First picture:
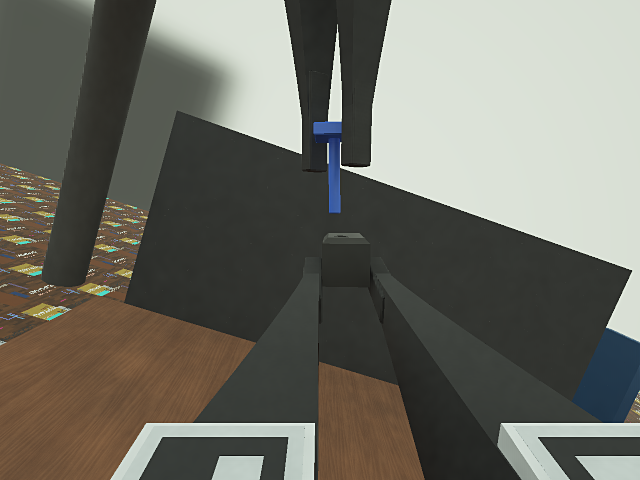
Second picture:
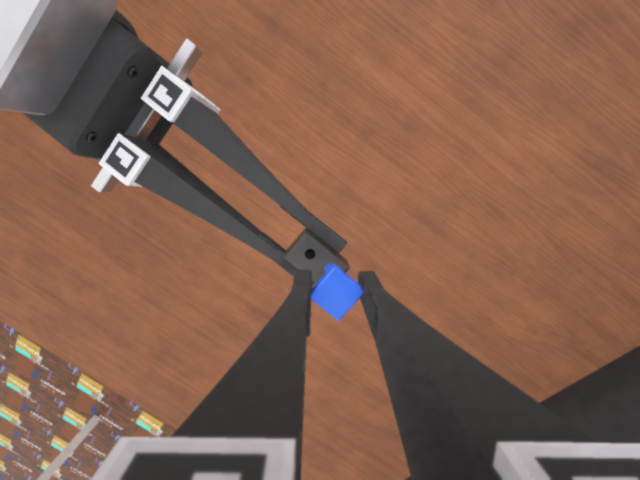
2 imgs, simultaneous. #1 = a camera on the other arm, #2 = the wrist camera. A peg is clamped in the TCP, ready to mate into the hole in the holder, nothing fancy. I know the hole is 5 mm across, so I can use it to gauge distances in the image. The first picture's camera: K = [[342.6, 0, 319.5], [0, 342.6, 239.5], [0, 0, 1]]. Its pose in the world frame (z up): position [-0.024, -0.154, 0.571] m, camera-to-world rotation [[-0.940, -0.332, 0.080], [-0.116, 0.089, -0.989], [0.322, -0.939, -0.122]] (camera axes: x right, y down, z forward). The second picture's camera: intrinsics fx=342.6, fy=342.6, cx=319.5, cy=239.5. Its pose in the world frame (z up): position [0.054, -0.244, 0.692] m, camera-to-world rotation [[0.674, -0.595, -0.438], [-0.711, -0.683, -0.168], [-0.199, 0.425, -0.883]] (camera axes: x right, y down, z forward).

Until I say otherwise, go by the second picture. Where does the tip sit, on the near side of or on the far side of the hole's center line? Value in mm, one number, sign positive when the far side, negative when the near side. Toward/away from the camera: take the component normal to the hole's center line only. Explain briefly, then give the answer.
The second picture: tip at x=329, y=268, hole at x=310, y=254
The first picture: tip at x=334, y=213, hole at x=340, y=236
Let g be the gap along the axis, d the offset away from the second picture's camera, and s the offset to the right in the second picture
s ≈ 8.0 mm
In the second picture it looks 5.9 mm out along the axis: 0.25 g + 0.96 d - 0.1 s = 5.9
In the first picture it looks 8.4 mm out along the axis: 1.0 g + 0.06 d + 0.05 s = 8.4
Solving: g = 7.7 mm, d = 5.0 mm
So: +5.0
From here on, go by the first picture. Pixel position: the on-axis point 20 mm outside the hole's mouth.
x=341, y=177
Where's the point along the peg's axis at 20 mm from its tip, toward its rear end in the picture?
x=334, y=158
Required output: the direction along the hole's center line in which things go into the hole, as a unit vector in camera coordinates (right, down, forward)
[-0.01, 1.00, 0.09]
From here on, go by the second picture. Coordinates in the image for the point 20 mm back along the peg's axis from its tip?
x=333, y=283
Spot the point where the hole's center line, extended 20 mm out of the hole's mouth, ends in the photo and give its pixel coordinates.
x=310, y=267
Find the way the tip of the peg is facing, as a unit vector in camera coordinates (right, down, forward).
[-0.05, -0.21, 0.98]
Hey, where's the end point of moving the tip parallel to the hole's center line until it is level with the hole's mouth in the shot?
x=328, y=263
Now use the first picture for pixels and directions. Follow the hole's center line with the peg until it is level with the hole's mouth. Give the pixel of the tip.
x=334, y=234
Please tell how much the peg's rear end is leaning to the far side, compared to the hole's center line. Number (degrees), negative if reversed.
+1
